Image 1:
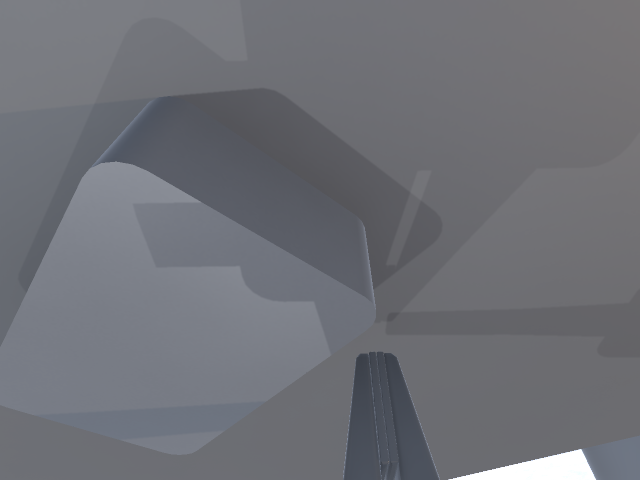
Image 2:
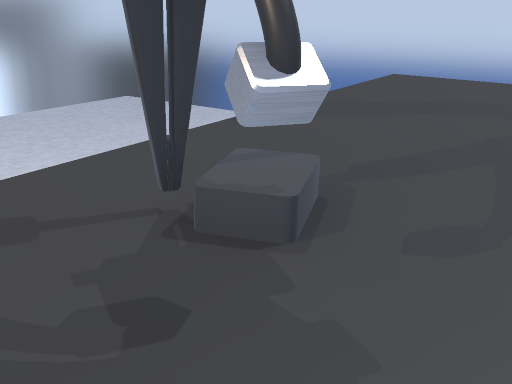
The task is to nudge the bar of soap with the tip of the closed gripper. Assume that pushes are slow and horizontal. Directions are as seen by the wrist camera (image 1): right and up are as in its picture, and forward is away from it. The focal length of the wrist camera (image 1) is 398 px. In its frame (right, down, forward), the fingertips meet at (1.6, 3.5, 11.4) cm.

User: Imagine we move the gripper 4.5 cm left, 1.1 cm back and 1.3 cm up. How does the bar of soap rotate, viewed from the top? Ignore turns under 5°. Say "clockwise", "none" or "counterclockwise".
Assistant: none

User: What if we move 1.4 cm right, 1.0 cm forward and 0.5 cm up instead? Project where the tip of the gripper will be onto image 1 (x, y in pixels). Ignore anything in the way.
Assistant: (415, 336)
